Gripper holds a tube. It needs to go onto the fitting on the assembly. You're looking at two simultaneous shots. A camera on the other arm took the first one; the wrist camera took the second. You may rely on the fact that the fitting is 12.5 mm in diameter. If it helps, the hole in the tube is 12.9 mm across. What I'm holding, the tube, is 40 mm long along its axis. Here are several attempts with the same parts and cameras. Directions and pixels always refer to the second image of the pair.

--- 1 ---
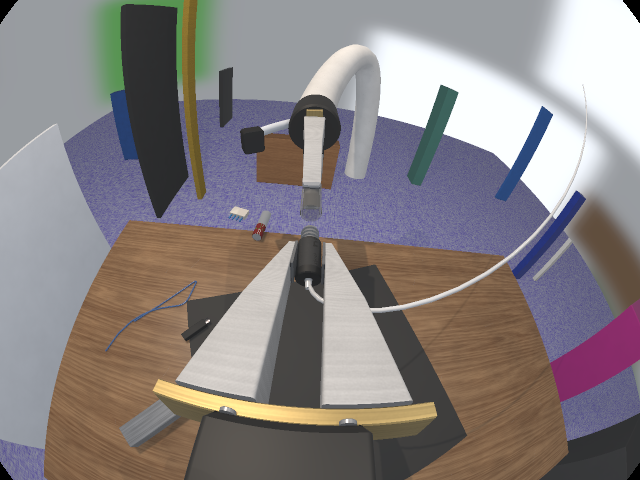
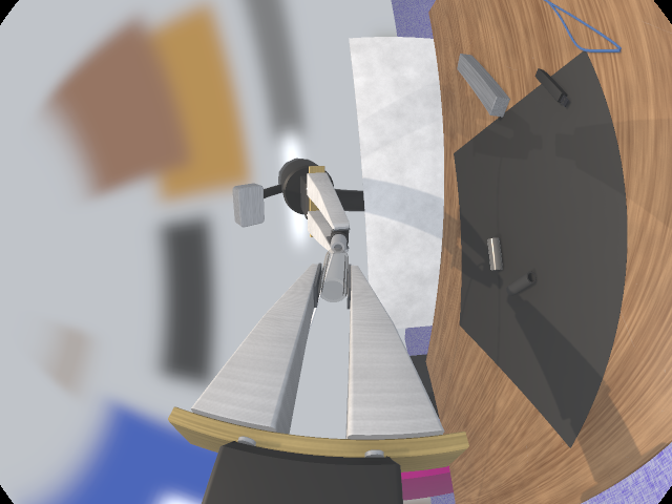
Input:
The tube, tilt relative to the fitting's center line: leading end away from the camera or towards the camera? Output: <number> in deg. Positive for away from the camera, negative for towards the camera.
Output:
0

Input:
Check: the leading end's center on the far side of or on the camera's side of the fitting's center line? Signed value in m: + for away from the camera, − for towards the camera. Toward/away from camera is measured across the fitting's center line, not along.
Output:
0.0000
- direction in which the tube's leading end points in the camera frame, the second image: [0.06, -0.43, 0.90]
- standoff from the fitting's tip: 0.0182 m

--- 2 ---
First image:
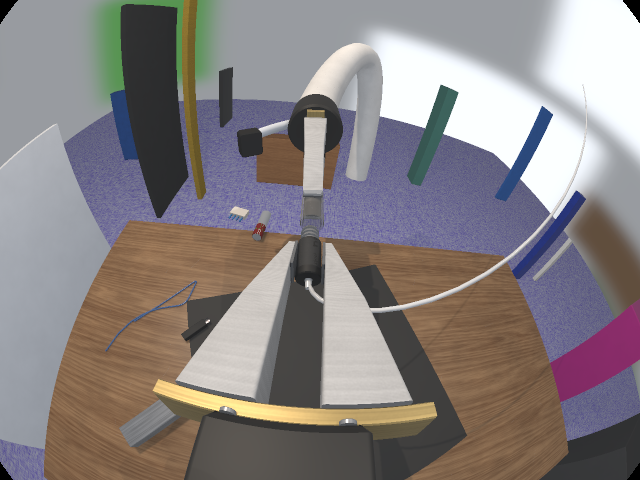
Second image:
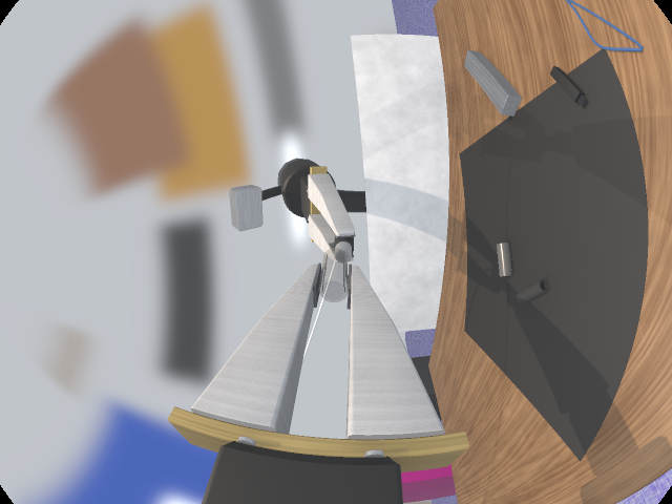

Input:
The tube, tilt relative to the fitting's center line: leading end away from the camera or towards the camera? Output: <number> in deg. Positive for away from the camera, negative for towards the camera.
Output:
0

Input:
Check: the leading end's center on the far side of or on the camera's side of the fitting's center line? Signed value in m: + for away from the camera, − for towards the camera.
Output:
+0.0015
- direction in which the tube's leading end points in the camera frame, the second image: [0.02, -0.44, 0.90]
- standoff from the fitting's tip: 0.0005 m

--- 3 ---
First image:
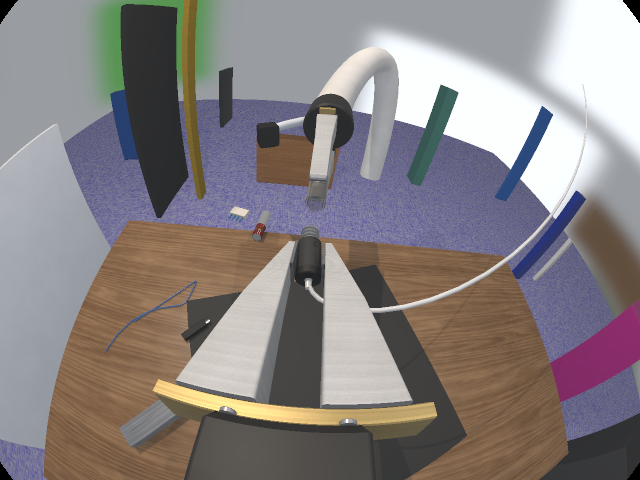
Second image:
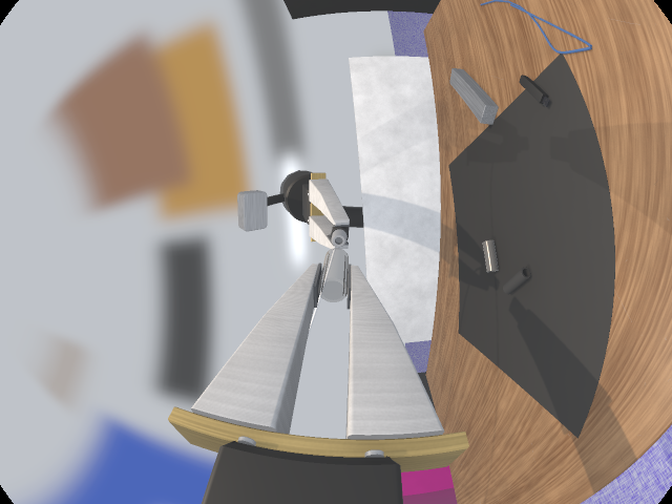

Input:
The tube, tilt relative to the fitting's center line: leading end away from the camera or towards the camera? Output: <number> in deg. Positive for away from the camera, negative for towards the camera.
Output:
-5

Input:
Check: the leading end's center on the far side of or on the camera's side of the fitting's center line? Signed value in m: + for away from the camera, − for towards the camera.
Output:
+0.0031
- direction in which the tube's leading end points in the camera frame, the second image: [0.06, -0.43, 0.90]
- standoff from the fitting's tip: 0.0306 m
